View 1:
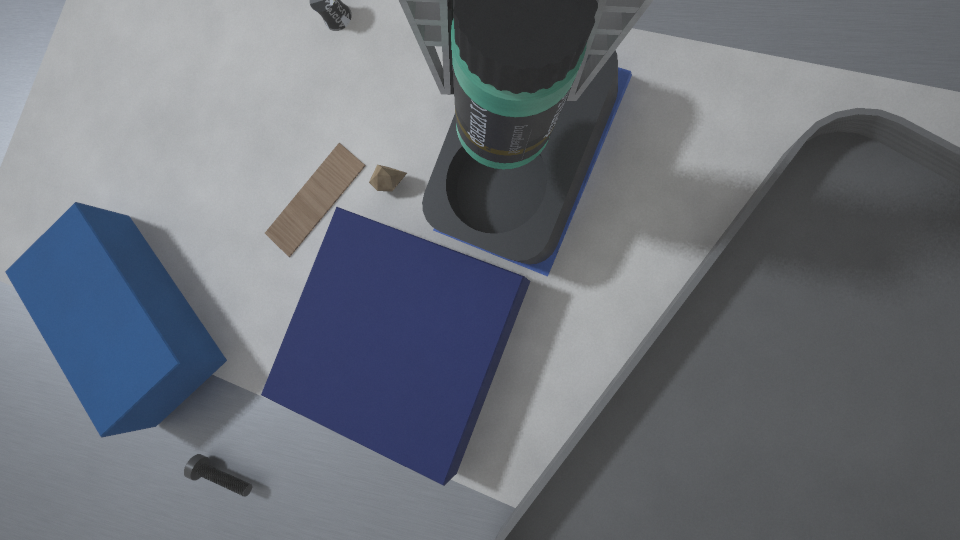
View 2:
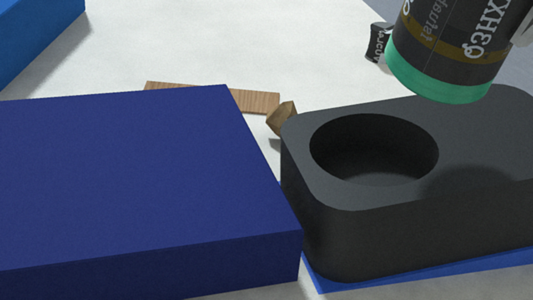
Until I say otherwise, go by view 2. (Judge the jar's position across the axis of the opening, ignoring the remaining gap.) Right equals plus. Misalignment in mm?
16.0 mm

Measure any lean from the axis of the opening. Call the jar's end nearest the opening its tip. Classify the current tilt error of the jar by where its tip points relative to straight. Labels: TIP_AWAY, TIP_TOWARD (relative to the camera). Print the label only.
TIP_AWAY

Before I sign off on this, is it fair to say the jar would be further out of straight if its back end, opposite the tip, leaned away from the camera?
No

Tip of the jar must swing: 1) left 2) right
2

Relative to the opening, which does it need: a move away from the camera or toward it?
toward
